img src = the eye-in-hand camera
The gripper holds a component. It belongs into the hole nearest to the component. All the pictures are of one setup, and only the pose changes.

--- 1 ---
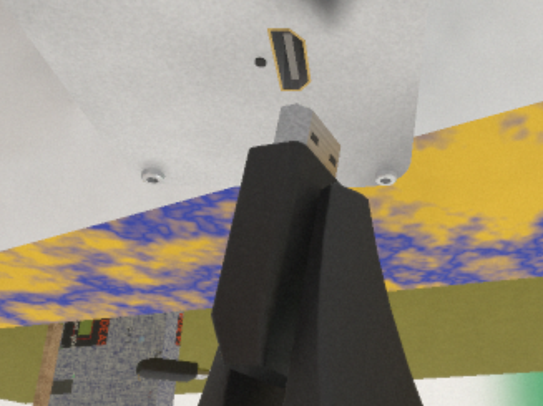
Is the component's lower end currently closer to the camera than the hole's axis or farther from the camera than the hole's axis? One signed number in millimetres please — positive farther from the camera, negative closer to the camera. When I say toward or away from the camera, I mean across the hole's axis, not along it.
-1.0
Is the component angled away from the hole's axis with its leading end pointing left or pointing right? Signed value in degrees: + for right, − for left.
7
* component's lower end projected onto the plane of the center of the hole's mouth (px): (318, 60)
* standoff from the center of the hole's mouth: 14.1 mm

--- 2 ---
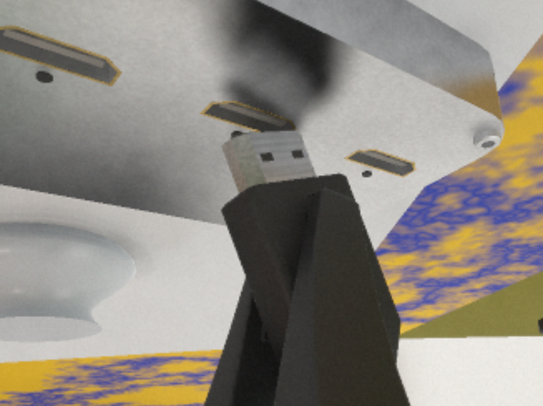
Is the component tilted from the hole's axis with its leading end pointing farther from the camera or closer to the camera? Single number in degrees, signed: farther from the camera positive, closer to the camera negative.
-11
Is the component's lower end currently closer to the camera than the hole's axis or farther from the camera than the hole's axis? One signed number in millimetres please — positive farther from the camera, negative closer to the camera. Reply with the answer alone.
1.0
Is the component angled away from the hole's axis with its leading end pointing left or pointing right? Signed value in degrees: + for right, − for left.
-17
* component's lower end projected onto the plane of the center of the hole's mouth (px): (264, 122)
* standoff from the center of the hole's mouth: 2.4 mm

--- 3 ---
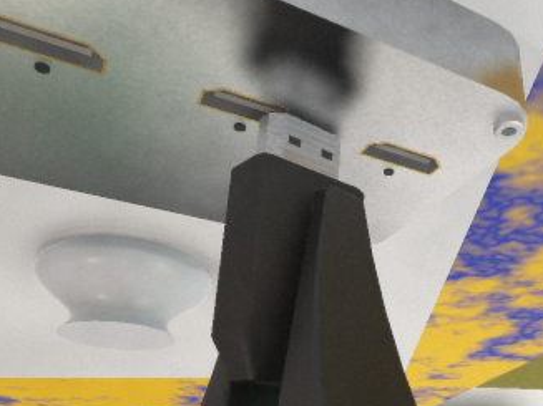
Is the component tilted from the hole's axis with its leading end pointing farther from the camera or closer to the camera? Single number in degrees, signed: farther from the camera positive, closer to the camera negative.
-7
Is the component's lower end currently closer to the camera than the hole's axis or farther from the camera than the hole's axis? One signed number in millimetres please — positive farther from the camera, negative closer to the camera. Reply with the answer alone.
2.8
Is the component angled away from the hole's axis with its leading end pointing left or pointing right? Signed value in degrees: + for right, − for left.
2
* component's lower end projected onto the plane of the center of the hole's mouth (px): (305, 125)
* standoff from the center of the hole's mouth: 0.6 mm

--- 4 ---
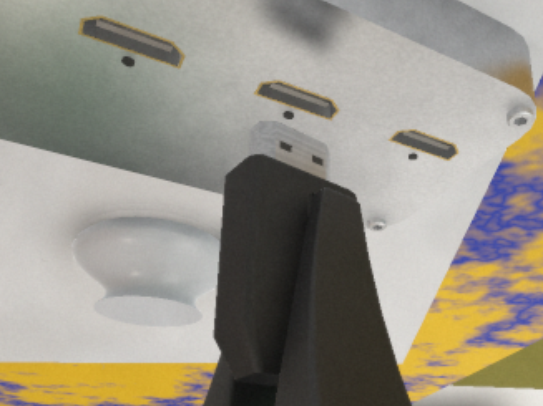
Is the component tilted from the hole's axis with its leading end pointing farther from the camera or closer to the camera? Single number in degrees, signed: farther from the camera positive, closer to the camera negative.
1
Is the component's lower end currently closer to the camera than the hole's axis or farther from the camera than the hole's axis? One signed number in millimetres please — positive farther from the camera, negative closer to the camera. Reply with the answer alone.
-4.6
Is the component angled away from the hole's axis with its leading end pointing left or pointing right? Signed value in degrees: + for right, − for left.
-1
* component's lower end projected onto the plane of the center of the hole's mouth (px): (297, 82)
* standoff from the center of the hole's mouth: 11.4 mm

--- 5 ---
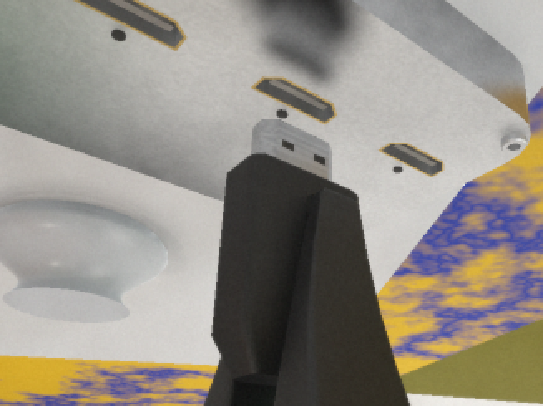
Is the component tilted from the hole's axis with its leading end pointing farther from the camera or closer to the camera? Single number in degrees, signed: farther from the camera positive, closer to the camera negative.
0
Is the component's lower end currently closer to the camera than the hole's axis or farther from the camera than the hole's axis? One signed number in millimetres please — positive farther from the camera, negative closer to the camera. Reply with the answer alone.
0.0
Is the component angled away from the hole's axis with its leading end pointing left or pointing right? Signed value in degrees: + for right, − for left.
0
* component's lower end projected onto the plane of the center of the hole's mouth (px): (299, 99)
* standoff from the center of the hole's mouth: 7.5 mm

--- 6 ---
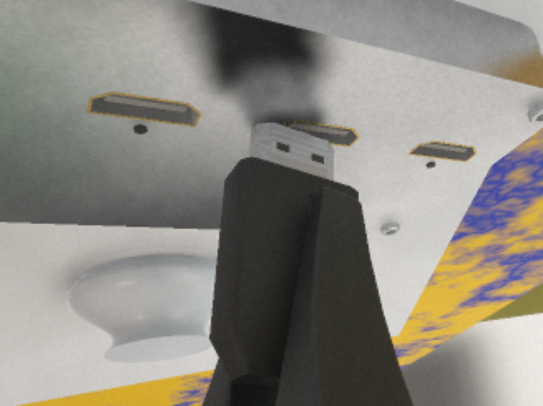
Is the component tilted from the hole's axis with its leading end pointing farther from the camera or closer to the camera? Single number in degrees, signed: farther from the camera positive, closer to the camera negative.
4
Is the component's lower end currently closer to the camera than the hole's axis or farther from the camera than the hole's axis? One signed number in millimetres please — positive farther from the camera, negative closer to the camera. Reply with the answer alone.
-2.6
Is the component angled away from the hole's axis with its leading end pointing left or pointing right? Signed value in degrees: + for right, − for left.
11
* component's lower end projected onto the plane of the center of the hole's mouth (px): (294, 129)
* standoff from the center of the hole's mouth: 1.6 mm
